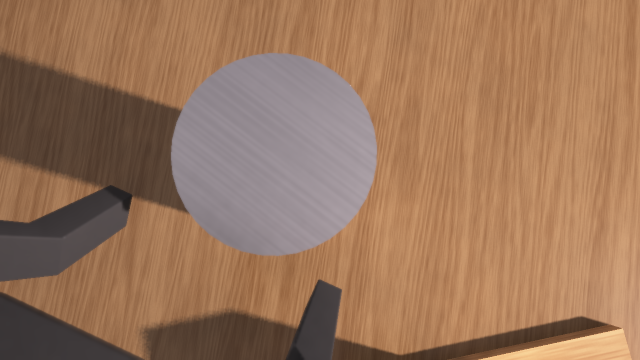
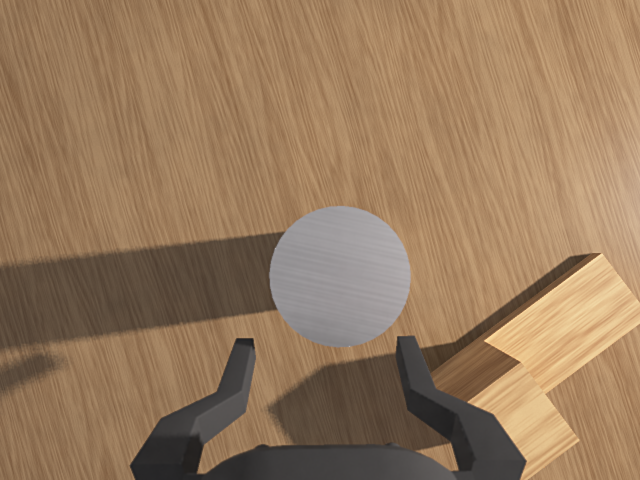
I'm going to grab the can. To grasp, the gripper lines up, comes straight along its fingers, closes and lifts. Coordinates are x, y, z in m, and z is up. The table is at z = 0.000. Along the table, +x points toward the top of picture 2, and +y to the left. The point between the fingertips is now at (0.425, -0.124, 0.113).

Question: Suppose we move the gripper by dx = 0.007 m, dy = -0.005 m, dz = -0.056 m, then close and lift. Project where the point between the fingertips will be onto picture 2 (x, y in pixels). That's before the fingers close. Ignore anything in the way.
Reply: (334, 311)

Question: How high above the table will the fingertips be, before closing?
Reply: 0.057 m

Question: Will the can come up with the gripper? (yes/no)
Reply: no
